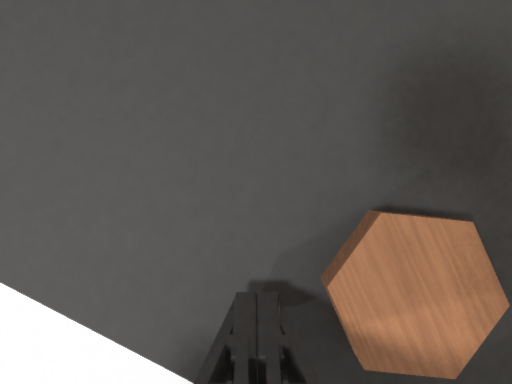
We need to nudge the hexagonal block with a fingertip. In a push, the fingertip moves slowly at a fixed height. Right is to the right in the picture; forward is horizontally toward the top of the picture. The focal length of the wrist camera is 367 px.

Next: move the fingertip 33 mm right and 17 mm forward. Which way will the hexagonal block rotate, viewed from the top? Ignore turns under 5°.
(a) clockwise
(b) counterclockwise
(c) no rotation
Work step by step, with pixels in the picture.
The push goes from [257, 307] to [355, 257].
In the picture, it goes mostly right.
The center of mass is at [410, 290].
The push's line passes above the center of mass.
Pushing right, above the center of mass, turns it clockwise.
Answer: a
